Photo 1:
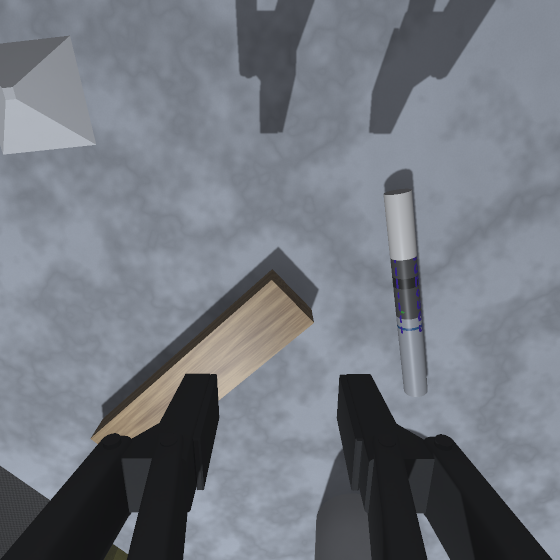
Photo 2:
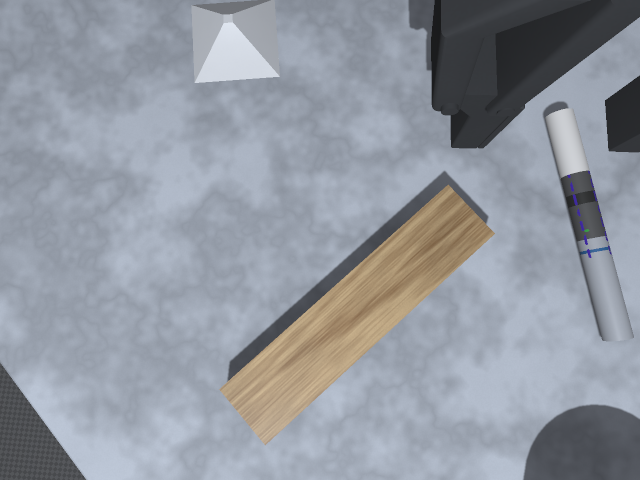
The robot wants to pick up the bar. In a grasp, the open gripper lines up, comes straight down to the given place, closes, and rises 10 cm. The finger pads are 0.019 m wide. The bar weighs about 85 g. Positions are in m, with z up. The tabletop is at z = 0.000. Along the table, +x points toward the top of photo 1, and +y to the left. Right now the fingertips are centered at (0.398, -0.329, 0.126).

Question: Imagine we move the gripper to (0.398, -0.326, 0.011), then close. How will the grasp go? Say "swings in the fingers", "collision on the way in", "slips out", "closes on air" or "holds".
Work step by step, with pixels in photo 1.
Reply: Open fingertips: (238, 285) and (307, 285)
Their height above the table: 0.011 m
Way in: clear.
The fingers overlap it by 0.010 m from their tips.
They meet a corner or a slope.
That's too steep for friction to hold.
Answer: slips out
